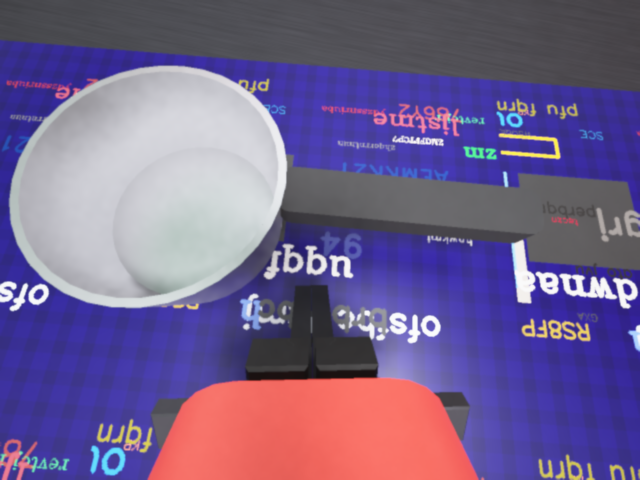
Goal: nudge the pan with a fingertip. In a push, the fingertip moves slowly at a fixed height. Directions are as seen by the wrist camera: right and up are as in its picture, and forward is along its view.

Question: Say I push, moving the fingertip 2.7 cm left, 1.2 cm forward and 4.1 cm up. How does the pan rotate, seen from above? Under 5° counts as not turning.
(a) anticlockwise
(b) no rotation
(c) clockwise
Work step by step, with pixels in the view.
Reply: The push goes from [311, 302] to [260, 218].
In the view, it goes mostly up.
The center of mass is at [199, 205]. Projected to the push's height, it's at [195, 200].
The push's line passes right of the center of mass.
Pushing up, right of the center of mass, turns it counterclockwise.
Answer: a
